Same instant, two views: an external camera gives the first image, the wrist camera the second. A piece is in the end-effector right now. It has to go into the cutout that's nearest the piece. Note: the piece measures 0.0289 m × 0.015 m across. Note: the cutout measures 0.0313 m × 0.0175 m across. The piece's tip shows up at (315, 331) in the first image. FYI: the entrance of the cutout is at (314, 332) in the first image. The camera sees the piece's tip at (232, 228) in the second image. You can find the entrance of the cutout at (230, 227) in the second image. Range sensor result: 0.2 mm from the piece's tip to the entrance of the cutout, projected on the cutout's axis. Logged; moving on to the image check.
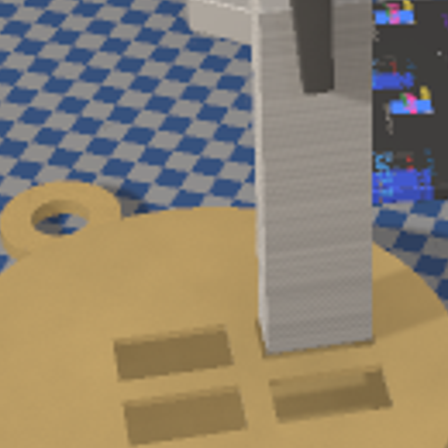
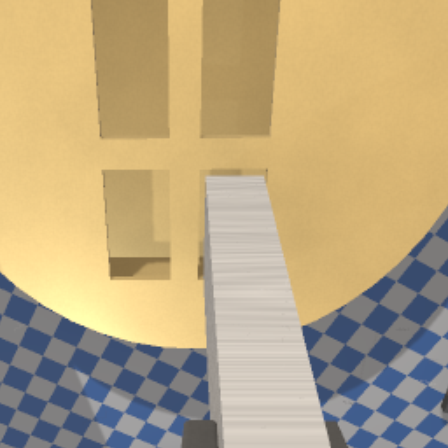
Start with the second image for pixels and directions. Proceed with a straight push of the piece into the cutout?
Yes. It's lined up and straight, so slide it straight in.
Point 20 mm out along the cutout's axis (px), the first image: (313, 276)
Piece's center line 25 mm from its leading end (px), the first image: (314, 260)
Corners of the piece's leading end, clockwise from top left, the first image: (262, 322), (359, 308), (368, 340), (270, 354)
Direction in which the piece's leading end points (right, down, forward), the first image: [-0.04, 0.86, 0.50]
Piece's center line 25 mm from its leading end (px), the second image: (237, 269)
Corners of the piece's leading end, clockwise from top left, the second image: (208, 177), (260, 177), (253, 274), (205, 274)
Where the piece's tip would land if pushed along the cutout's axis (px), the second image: (231, 227)
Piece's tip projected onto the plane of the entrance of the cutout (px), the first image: (315, 331)
